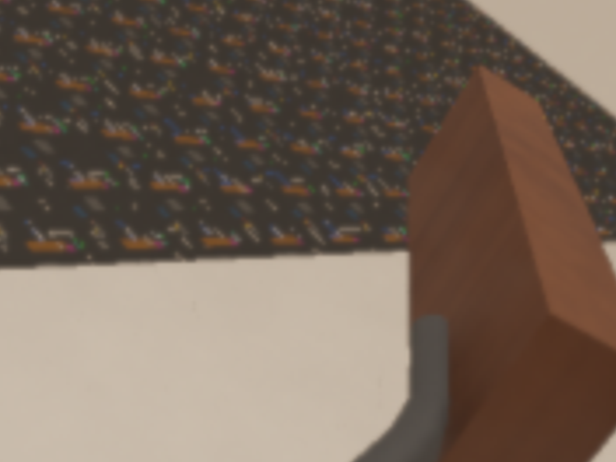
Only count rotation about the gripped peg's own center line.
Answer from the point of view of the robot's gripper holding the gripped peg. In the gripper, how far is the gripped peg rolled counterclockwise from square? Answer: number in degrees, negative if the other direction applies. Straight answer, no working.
-31
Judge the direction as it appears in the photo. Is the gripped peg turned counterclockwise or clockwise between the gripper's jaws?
Clockwise
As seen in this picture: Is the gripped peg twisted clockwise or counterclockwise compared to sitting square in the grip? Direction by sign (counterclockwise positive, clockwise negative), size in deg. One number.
-31
